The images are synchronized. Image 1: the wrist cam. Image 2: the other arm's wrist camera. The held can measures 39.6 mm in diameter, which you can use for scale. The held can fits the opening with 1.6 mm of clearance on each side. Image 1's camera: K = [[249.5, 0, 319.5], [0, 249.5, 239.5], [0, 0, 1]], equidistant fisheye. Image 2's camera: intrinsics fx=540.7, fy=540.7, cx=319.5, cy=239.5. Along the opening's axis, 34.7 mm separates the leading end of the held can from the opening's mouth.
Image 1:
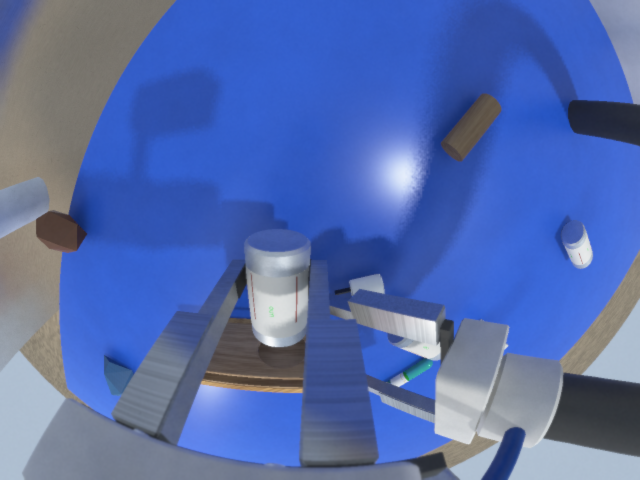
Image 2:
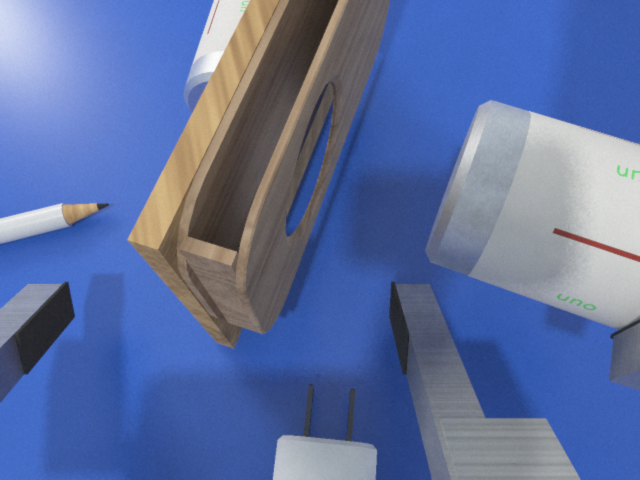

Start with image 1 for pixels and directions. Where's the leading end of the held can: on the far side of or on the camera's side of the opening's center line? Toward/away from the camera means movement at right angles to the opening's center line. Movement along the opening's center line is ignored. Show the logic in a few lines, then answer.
Image 1: leading end at (279, 329), opening at (282, 348)
Image 2: leading end at (451, 180), opening at (315, 163)
Let g be the gap along the axis, d the offset away from image 1's camera, and s the offset to the right in image 1
s ≈ -0.3 mm
In image 1 it looks 14.1 mm out along the axis: 0.69 g + 0.73 d = 14.1
In image 2 it looks 31.8 mm out along the axis: 0.98 g + 0.17 d - 0.06 s = 31.8
Solving: g = 34.8 mm, d = -13.6 mm
Final answer: camera's side
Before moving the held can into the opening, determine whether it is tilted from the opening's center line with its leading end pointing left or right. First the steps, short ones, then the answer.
Leading end at (279, 329)
50 mm back along its center line: (277, 270)
If it were straight, that would be at (273, 270)
The difference has a component of 4.6 px right
At about 1.59 px/mm, that's 4.6 / 1.59 = 2.9 mm
Its tail end leans asin(2.9 / 50) = 3° that way, so its leading end points left
Final answer: left
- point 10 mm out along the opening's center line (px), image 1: (281, 340)
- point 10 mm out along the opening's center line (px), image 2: (351, 173)
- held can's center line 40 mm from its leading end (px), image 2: (624, 237)
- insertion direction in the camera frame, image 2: [-0.95, -0.29, 0.14]
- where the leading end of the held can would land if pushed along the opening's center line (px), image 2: (311, 142)
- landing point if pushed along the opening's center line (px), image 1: (283, 359)
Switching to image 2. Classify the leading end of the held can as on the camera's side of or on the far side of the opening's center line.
camera's side
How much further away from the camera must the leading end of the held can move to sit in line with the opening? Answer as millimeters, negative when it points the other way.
12.5
